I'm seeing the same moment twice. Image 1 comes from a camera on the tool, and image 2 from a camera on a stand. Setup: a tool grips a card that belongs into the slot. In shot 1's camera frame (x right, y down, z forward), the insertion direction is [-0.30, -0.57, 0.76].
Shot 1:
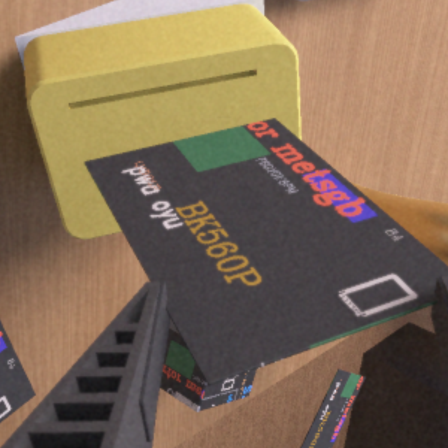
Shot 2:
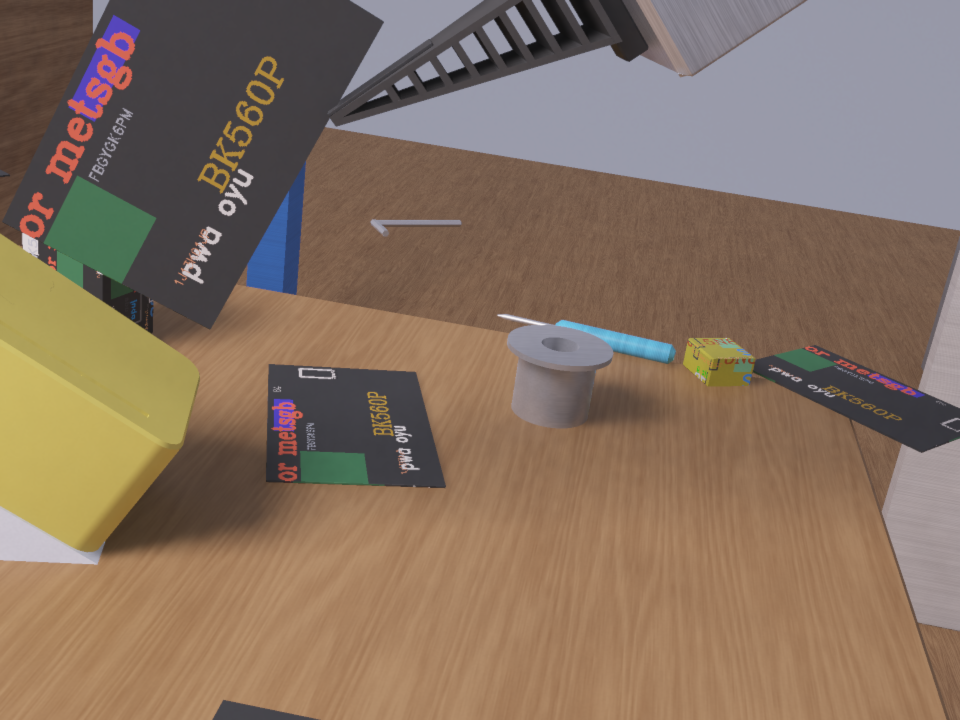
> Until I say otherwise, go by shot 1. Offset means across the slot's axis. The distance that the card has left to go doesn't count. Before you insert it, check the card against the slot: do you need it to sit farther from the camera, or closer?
Closer

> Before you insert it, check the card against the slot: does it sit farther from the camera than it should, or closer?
Farther

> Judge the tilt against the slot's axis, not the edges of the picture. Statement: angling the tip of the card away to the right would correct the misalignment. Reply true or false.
true

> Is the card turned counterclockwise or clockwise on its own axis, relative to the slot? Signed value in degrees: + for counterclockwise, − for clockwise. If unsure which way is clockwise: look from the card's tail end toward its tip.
-2.5

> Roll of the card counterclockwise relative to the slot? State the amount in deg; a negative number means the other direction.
-2.5
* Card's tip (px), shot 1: x=184, y=139
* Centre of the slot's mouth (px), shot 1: x=165, y=88
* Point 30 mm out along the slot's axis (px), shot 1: x=187, y=133
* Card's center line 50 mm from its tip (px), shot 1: x=263, y=232
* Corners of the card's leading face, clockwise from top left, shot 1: x=89, y=159, x=270, y=118, x=270, y=121, x=89, y=163
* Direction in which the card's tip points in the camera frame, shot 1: [-0.44, -0.53, 0.73]
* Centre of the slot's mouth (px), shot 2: x=51, y=354
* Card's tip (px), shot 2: x=108, y=277
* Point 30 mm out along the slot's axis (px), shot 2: x=122, y=261
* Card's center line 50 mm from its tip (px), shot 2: x=203, y=97
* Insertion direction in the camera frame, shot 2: [-0.64, 0.73, 0.24]
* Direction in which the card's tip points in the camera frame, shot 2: [-0.52, 0.80, 0.29]
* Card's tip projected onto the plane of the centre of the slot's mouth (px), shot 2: x=56, y=345
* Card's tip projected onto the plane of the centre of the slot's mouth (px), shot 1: x=168, y=106

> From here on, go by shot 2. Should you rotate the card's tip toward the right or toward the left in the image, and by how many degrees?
Toward the left, 8.4°
